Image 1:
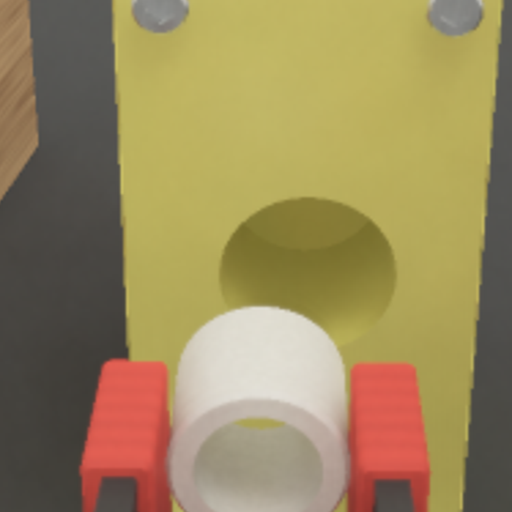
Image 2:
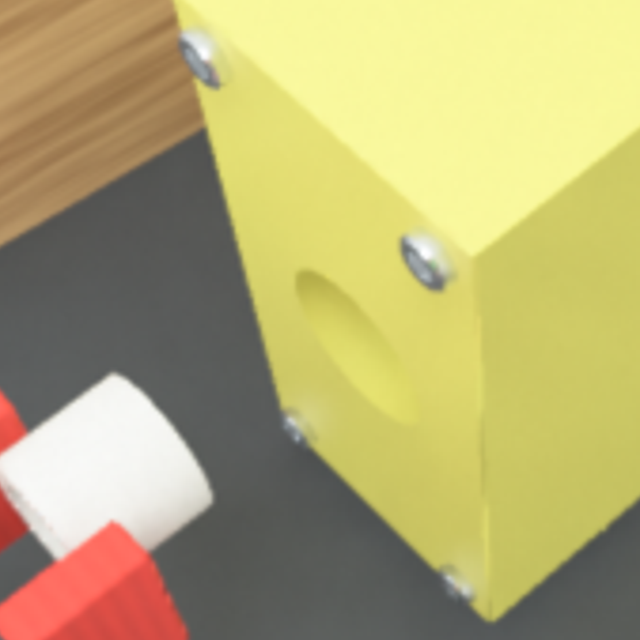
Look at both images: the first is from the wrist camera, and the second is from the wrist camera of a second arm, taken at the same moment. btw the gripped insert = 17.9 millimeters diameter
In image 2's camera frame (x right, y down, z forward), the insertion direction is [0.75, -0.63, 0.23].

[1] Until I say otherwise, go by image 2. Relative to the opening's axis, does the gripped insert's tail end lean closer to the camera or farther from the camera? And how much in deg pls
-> closer, 2°
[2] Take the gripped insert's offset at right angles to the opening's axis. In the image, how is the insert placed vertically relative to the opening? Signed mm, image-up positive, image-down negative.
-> +5.2 mm
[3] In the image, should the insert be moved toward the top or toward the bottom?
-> Bottom
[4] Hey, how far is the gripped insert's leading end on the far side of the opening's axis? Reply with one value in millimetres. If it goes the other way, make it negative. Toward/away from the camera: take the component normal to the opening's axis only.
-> 1.5
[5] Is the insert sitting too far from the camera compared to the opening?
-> Yes
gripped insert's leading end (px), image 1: (261, 380)
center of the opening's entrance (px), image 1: (307, 276)
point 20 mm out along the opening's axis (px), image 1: (310, 368)
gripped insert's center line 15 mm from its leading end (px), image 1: (258, 463)
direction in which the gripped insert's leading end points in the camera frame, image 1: [0.00, -0.39, 0.92]
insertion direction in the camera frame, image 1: [0.00, -0.42, 0.91]
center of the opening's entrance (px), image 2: (357, 348)
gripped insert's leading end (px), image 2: (160, 440)
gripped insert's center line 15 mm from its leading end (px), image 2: (52, 521)
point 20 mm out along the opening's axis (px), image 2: (221, 454)
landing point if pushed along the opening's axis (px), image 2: (325, 313)
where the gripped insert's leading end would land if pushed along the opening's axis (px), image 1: (264, 267)
